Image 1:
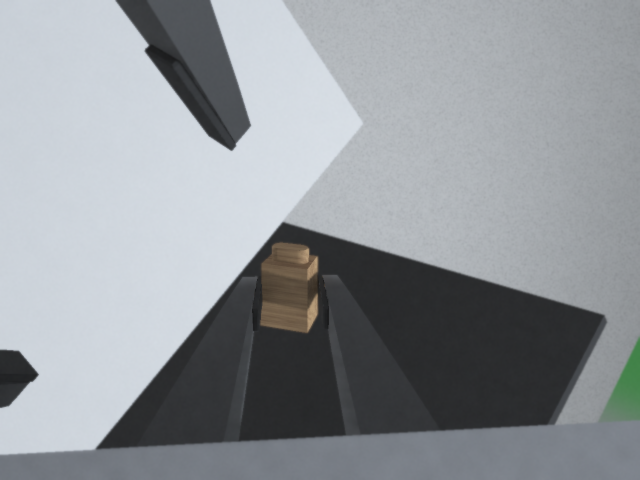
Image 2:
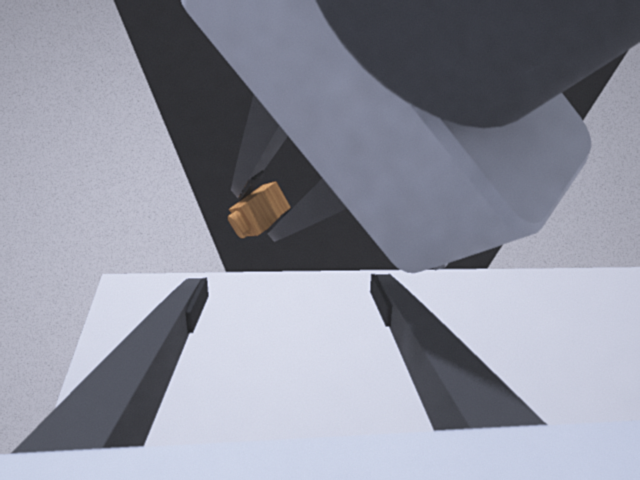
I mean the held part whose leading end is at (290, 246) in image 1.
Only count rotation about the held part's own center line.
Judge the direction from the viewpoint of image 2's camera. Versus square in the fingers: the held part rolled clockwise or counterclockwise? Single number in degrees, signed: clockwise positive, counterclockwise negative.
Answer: 19
